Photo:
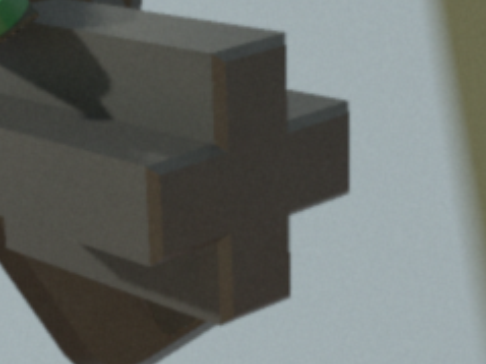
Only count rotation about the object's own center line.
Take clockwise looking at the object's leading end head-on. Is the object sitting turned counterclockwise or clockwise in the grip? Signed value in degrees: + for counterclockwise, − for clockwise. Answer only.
-27

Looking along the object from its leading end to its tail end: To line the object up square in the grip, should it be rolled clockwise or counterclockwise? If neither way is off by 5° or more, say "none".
counterclockwise

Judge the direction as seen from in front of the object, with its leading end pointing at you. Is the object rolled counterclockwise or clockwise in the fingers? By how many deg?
27° clockwise
